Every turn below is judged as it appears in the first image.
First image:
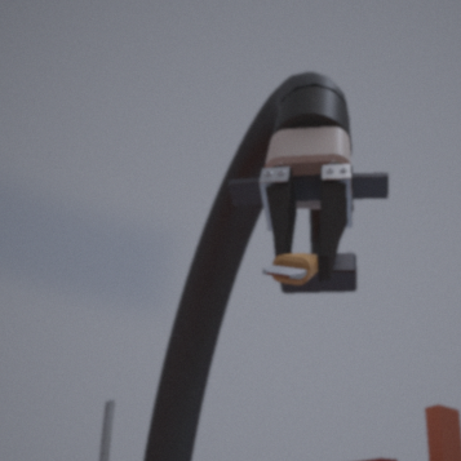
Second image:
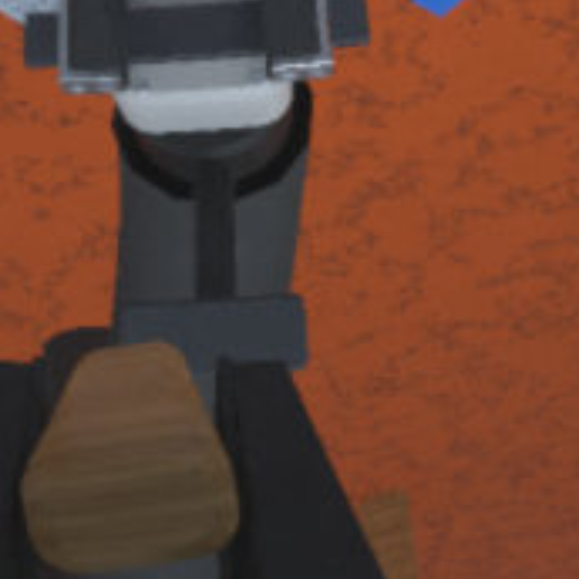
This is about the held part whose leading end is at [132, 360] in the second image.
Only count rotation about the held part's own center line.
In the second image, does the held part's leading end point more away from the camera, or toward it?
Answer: away

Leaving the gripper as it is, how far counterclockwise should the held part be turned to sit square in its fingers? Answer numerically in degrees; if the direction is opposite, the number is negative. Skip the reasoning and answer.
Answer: 10

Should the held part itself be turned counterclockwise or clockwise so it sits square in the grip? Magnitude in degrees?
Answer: 10° counterclockwise
